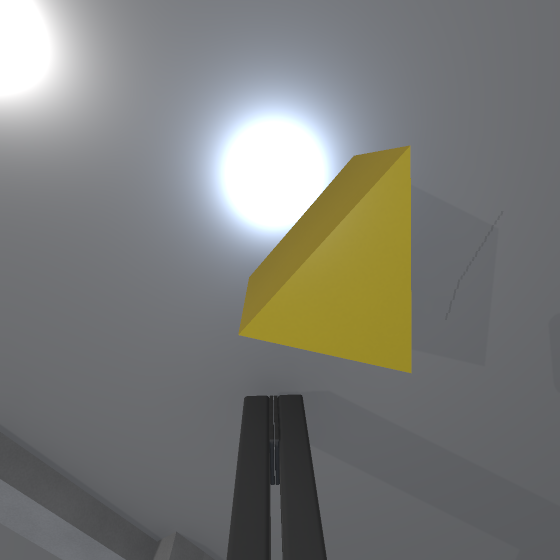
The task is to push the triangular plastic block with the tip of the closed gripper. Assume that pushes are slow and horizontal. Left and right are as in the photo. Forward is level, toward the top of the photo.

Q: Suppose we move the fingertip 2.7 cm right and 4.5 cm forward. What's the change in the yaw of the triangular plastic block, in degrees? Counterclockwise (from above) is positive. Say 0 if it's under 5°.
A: 25

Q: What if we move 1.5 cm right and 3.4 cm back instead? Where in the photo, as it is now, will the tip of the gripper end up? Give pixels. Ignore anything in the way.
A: (310, 480)

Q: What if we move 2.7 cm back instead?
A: (274, 469)
